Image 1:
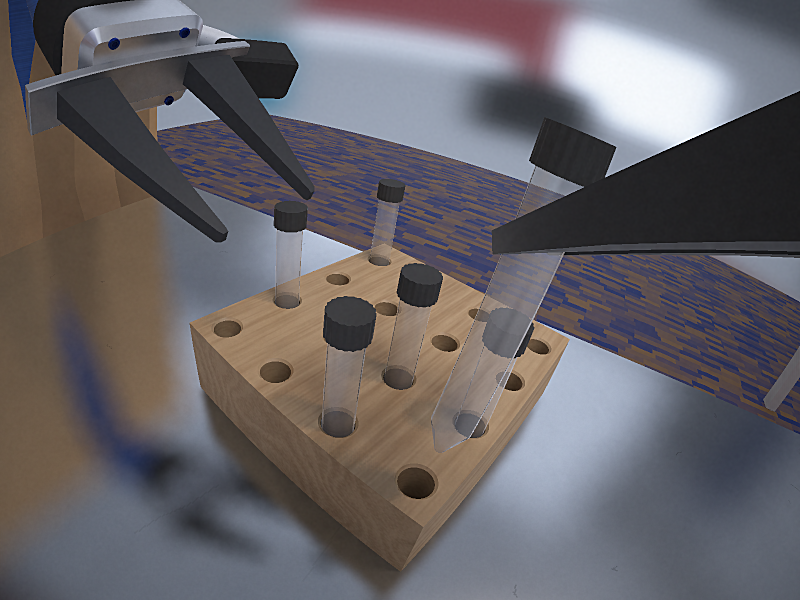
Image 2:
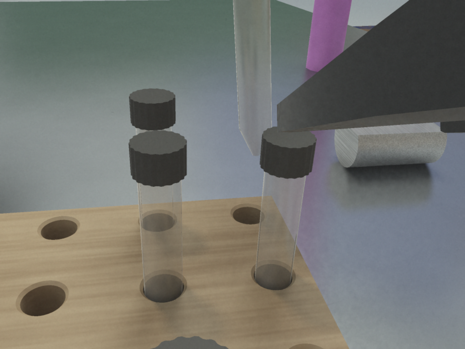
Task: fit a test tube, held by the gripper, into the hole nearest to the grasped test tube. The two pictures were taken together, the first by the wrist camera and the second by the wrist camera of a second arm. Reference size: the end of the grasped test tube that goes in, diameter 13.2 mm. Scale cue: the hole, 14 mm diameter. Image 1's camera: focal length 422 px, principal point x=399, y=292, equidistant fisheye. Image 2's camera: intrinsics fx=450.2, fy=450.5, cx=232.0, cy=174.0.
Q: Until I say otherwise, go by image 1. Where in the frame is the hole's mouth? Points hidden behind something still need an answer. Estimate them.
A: x=416, y=481
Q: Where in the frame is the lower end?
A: x=439, y=449
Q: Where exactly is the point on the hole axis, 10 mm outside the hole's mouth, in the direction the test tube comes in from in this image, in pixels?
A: x=422, y=466
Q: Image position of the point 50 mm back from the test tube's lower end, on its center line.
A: x=502, y=320
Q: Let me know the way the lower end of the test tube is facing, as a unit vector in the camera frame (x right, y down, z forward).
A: [-0.26, 0.84, 0.48]
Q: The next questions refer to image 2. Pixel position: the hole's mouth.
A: x=248, y=213
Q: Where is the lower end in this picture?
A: x=256, y=154
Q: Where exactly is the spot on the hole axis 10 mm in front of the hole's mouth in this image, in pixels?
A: x=250, y=193
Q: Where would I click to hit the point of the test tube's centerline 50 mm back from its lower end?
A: x=252, y=30
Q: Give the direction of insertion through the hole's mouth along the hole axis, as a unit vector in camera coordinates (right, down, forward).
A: [-0.05, 0.87, 0.49]
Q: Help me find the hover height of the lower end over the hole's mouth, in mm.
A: 26.6 mm
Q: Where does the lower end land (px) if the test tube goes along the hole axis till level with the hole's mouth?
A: x=251, y=207
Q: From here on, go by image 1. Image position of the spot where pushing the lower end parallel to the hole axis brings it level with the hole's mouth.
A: x=422, y=491
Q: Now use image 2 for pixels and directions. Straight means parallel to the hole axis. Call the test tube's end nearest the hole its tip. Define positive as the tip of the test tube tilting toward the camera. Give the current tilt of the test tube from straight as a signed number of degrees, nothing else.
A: 2
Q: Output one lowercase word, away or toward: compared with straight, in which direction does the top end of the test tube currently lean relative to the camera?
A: away
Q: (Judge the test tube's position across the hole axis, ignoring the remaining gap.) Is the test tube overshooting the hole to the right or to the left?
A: right
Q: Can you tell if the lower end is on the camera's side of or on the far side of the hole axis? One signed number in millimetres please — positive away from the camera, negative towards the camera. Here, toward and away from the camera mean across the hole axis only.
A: +4.7
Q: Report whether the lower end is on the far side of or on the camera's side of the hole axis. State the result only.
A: far side
